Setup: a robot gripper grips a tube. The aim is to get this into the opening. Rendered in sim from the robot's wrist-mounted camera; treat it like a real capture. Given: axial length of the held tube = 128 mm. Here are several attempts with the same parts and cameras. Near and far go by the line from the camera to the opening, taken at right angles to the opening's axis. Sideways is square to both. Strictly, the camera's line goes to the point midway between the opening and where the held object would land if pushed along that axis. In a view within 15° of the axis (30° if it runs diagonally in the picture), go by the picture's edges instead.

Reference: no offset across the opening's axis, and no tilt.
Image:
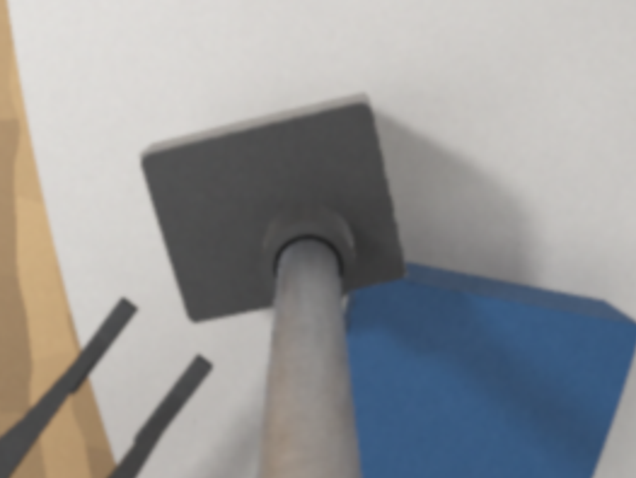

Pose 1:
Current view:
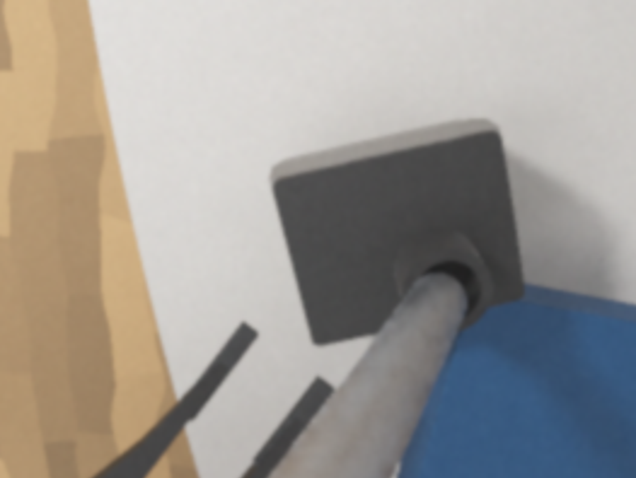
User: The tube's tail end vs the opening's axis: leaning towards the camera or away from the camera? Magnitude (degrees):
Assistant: towards, 14°

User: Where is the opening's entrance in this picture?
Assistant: [448, 292]

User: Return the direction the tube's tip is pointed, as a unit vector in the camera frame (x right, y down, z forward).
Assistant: [0.34, -0.16, 0.93]

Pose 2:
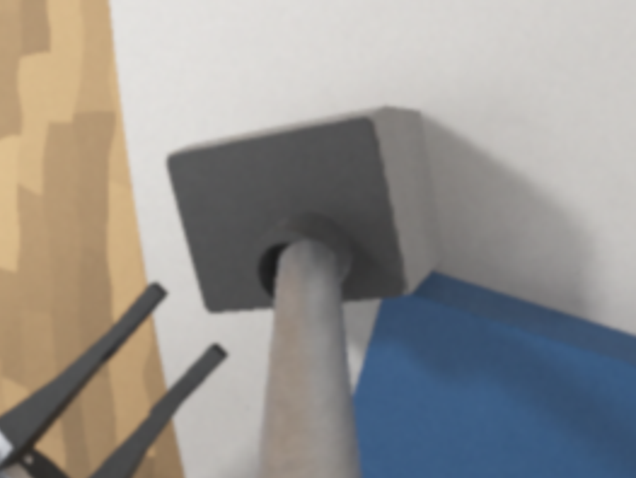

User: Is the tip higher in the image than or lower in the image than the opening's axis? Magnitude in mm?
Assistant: higher, 5 mm

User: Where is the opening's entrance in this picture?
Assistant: [288, 274]

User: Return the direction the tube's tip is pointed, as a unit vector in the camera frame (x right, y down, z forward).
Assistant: [0.00, -0.26, 0.97]

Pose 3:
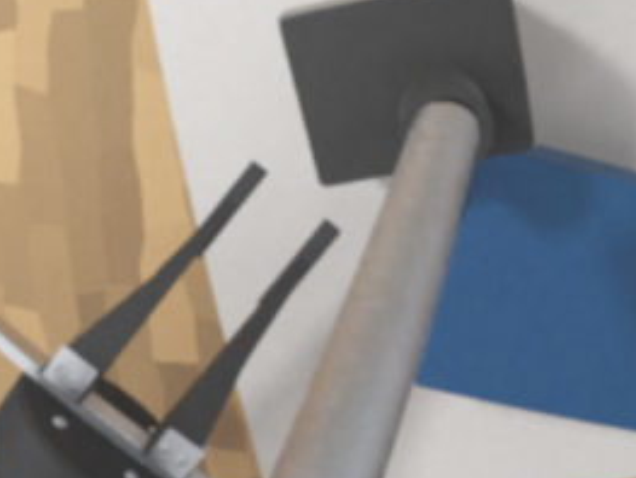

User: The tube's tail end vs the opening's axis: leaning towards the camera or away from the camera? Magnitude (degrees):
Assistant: away, 13°

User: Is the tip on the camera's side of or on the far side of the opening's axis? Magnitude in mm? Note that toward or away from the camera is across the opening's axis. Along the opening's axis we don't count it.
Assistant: camera's side, 10 mm

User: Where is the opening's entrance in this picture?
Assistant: [447, 131]

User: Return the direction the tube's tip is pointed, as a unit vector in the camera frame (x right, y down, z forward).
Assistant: [0.33, -0.63, 0.71]

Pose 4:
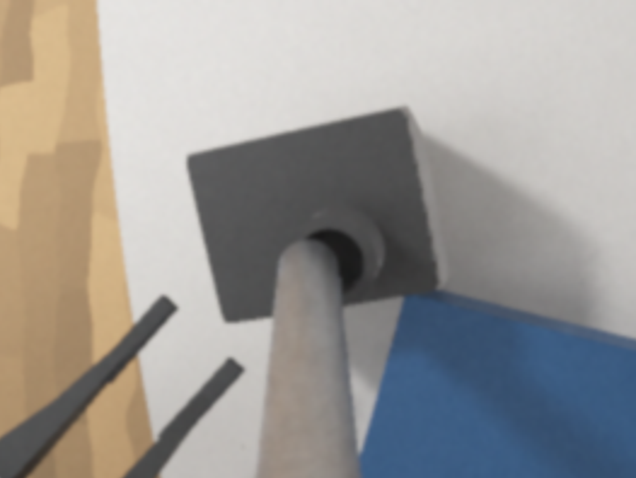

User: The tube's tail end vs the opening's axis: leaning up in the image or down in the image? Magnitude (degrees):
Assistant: down, 8°

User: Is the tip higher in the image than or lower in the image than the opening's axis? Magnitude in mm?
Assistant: lower, 1 mm

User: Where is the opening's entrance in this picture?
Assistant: [329, 263]

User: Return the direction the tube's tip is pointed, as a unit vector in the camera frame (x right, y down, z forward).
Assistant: [0.00, -0.26, 0.97]

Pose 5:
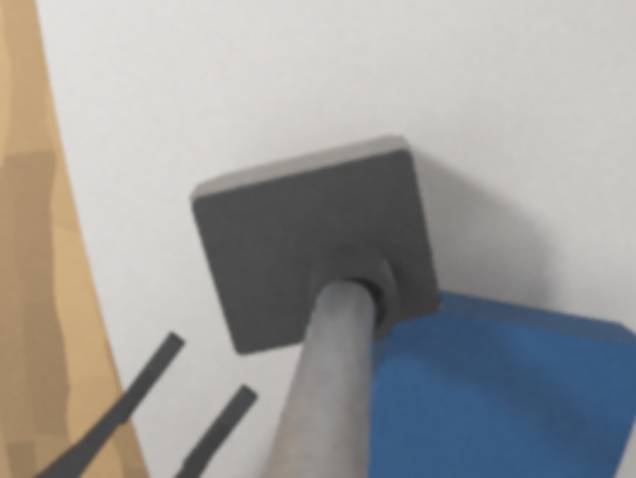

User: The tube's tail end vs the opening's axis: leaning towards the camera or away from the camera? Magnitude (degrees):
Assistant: towards, 8°

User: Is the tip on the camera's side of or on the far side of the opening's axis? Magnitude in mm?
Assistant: camera's side, 4 mm

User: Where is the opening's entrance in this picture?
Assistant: [354, 307]

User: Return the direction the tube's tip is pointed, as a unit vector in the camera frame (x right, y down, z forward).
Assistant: [0.10, -0.13, 0.99]

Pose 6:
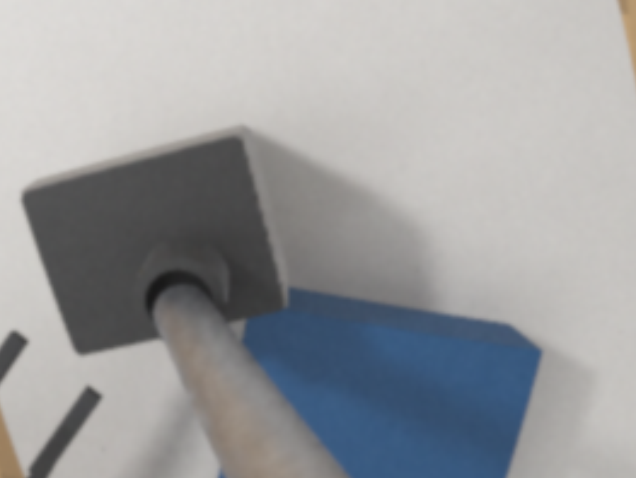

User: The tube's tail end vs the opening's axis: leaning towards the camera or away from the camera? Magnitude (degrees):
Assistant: towards, 10°

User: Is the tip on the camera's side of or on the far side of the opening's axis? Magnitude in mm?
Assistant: far side, 2 mm

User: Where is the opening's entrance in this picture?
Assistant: [178, 302]

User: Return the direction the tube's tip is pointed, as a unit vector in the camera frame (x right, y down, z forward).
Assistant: [-0.34, -0.13, 0.93]

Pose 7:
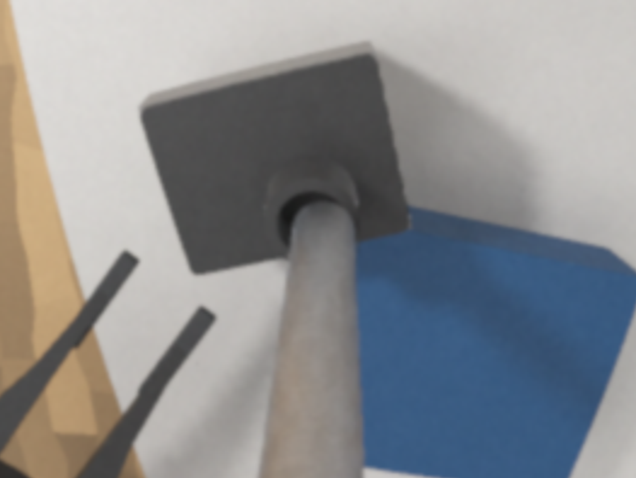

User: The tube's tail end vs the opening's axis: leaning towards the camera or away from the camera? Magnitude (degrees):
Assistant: 0°

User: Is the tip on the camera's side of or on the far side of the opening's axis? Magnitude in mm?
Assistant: far side, 1 mm

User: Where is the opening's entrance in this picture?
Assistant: [311, 224]

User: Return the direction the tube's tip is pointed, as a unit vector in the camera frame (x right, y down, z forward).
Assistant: [0.04, -0.37, 0.93]
